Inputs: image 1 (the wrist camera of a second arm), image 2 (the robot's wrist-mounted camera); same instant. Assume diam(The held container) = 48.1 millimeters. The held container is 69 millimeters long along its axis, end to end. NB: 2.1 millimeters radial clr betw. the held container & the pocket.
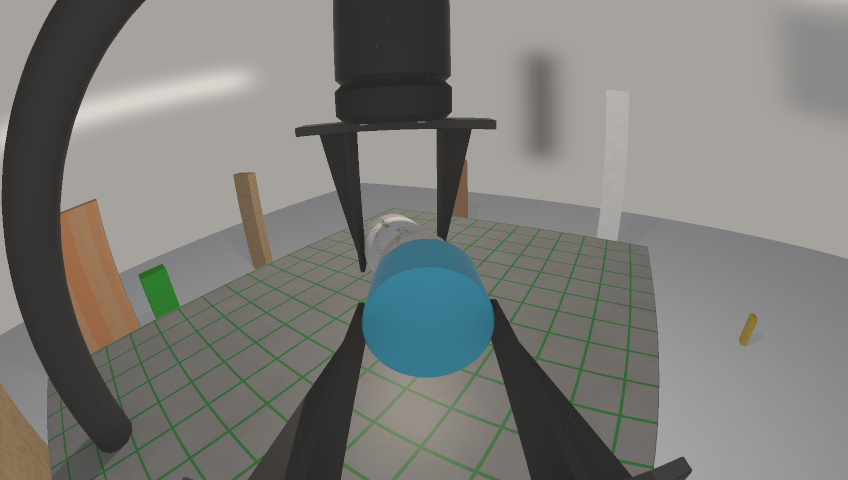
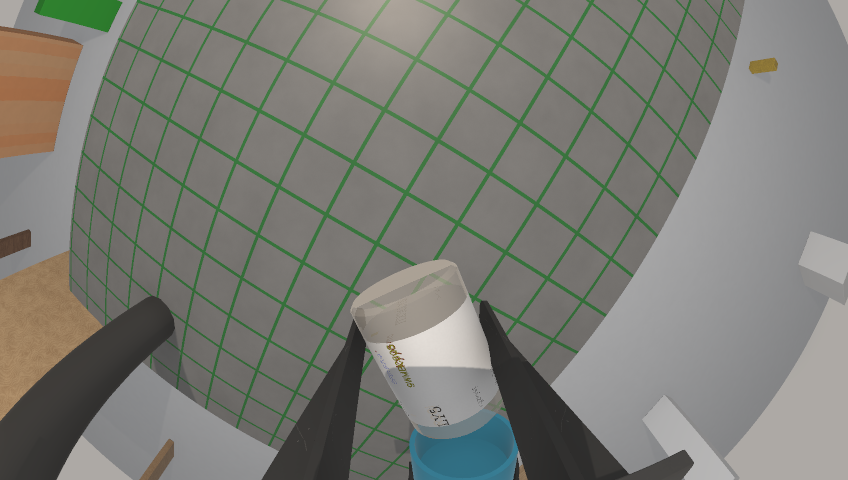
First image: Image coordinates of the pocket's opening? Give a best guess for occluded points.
[426, 290]

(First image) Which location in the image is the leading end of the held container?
[420, 272]

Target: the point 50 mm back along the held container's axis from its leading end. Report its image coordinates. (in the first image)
[398, 249]

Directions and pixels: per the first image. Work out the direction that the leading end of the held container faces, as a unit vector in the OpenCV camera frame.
[0.35, 0.24, -0.91]

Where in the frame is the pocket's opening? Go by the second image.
[464, 440]

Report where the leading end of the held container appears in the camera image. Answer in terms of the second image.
[459, 405]

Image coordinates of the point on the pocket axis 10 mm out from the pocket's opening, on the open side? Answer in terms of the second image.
[464, 427]

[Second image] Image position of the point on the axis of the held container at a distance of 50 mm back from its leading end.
[418, 321]

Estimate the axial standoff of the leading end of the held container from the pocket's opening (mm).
25.7 mm

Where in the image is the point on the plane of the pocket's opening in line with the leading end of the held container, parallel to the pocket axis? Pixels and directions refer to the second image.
[459, 440]

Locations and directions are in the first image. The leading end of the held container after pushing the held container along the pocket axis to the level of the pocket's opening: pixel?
[421, 291]

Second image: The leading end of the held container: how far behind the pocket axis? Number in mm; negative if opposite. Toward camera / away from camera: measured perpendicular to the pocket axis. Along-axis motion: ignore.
0.3

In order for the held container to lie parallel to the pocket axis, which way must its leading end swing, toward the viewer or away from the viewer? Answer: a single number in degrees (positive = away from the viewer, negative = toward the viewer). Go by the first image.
2.6

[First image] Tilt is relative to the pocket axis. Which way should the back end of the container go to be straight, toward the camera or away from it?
Toward the camera, by 2.6°.

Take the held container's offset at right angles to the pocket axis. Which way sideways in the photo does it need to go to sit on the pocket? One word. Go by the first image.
right
